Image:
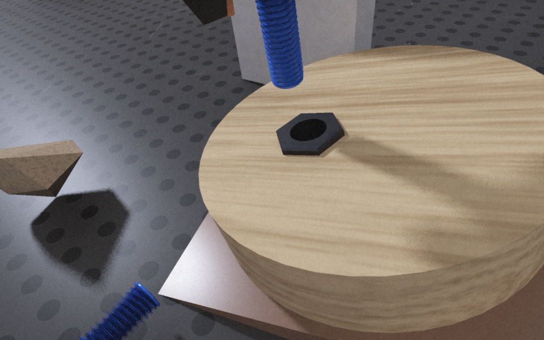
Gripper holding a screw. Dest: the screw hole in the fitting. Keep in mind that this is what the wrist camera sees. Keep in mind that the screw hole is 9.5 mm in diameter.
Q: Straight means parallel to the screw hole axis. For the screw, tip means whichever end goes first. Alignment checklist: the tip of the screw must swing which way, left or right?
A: right
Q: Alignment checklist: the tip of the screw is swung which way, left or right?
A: left
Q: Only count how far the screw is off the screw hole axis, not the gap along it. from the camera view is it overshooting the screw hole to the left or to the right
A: to the left
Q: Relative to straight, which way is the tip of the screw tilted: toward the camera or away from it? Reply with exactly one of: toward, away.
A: away
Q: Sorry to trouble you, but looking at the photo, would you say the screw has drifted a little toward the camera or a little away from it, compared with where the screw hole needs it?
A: away
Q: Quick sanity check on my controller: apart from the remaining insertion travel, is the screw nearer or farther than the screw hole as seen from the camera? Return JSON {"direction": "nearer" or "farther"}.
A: {"direction": "farther"}
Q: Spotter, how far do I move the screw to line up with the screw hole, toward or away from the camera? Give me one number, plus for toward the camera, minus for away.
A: +4.5 mm
